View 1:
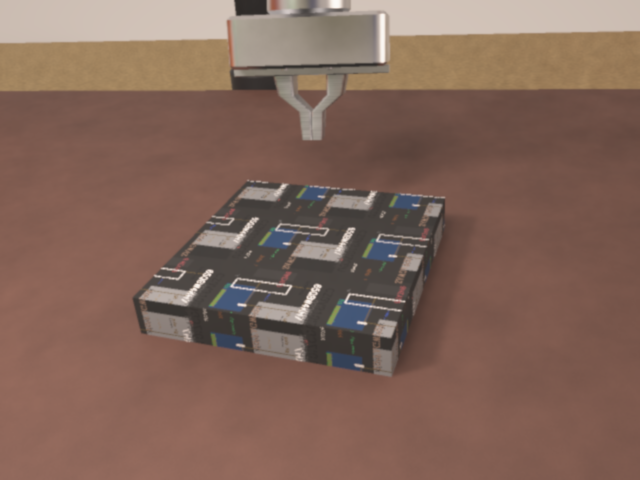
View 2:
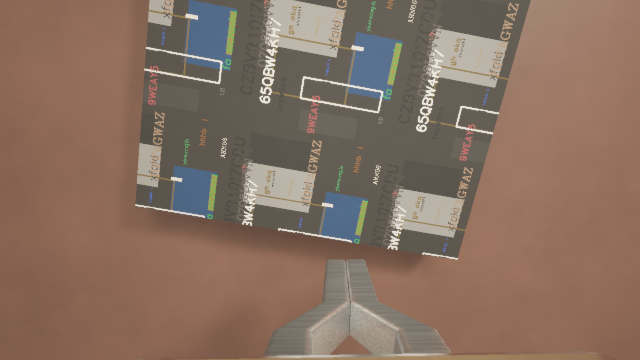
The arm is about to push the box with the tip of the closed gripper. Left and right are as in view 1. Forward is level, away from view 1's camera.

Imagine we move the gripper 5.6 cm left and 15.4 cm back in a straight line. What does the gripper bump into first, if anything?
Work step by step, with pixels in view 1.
Path of the gripper's tip: [313, 138] to [220, 235]
Height above the table: 7.3 cm to 7.3 cm
Nothing is in the way.
Answer: Nothing
